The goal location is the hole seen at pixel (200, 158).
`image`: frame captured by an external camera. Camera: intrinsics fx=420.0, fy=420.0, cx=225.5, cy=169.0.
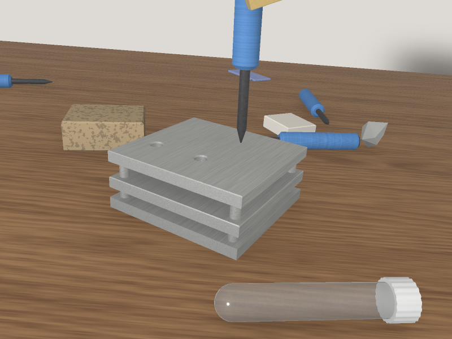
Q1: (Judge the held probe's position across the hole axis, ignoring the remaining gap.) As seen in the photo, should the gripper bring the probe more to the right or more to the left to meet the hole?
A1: It should bring it more to the left.
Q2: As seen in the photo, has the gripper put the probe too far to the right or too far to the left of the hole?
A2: It has put it too far to the right.
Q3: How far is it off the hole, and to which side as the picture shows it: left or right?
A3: 19.6 mm to the right
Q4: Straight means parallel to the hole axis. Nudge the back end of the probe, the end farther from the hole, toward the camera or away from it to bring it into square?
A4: Toward the camera
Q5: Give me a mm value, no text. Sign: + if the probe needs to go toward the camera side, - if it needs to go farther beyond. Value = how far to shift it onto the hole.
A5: 12.4
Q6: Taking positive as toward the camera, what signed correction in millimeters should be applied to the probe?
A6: +12.4 mm
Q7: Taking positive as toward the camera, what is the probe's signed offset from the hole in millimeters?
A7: -12.4 mm
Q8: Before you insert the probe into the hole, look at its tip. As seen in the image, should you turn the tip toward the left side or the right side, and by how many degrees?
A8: The left side, 1.6 degrees
